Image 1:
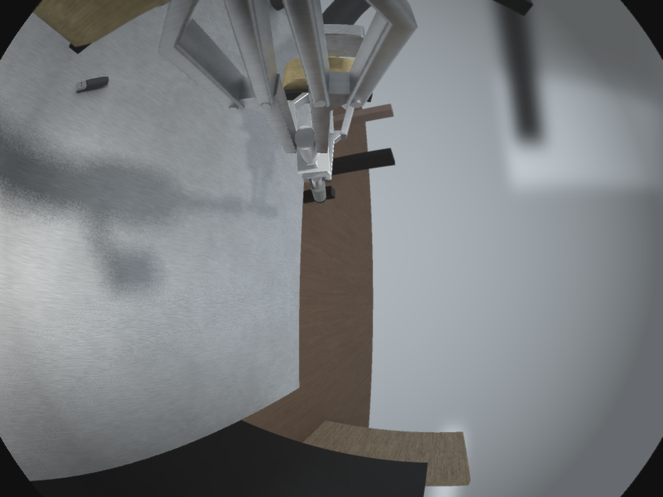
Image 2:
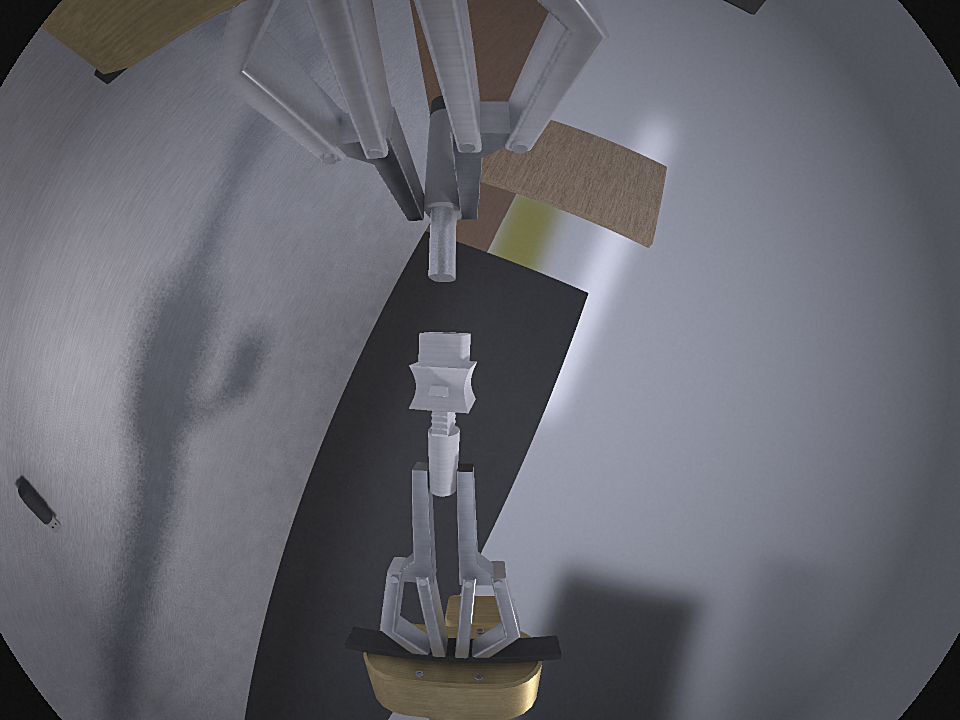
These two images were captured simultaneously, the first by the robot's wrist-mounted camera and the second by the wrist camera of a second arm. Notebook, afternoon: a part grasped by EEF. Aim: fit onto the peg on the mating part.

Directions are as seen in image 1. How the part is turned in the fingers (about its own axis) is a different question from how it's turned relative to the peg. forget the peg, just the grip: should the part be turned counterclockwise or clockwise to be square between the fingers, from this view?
clockwise
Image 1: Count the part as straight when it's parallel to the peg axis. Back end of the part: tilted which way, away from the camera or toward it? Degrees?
Toward the camera, 5°
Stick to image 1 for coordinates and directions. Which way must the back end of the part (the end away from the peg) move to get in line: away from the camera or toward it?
Away from the camera
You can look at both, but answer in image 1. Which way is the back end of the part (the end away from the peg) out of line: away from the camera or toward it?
Toward it
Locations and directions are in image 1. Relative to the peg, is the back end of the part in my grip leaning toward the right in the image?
No
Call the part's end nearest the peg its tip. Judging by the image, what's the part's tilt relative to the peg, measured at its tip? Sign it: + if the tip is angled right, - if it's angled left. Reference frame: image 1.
4°
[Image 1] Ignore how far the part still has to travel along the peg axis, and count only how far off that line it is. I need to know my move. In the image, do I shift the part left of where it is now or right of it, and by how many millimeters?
Left of it, 2 mm
